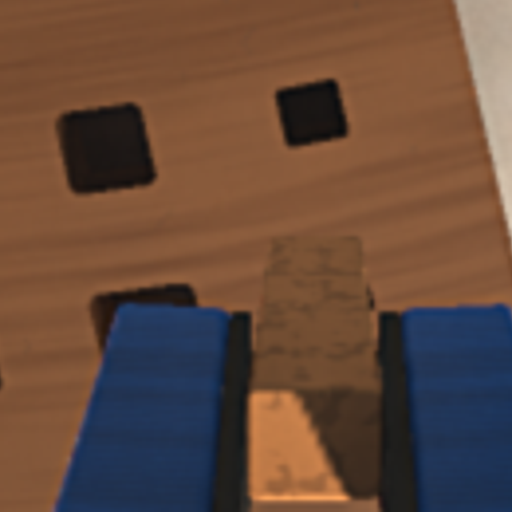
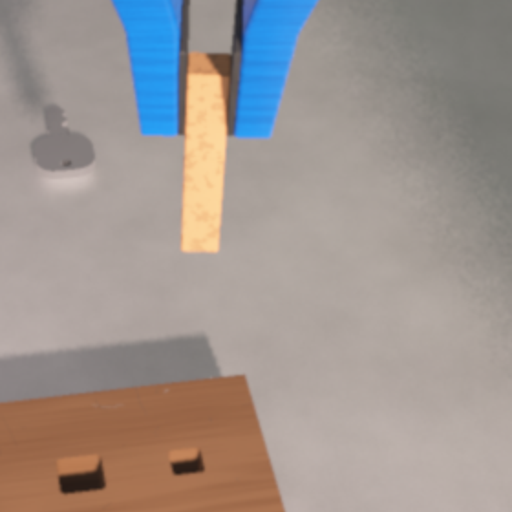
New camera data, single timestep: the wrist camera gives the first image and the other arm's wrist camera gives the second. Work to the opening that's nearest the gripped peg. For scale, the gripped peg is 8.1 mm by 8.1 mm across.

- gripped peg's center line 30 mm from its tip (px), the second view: (206, 112)
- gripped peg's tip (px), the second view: (199, 240)
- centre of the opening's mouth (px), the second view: (186, 461)
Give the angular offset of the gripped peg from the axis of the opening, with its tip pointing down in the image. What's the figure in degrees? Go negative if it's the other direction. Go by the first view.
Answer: 0.8
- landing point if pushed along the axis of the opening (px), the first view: (313, 126)
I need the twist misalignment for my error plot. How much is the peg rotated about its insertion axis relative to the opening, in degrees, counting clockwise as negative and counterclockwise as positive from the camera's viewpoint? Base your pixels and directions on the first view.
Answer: -12.3°
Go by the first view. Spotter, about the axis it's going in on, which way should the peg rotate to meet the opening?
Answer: Counterclockwise
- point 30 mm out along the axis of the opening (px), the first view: (311, 155)
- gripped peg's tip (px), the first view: (315, 277)
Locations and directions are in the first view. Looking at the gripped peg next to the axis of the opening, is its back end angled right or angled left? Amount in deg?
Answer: left, 0.2°
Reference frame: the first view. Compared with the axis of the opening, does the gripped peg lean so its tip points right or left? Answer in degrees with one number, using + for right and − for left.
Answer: 0.2
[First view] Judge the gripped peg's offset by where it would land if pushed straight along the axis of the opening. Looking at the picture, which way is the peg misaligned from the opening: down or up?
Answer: Down
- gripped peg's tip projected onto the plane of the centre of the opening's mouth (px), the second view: (187, 466)
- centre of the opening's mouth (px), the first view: (311, 113)
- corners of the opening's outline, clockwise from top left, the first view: (272, 90), (336, 77), (350, 136), (286, 149)
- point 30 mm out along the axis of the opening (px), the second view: (190, 385)
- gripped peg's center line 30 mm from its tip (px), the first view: (315, 392)
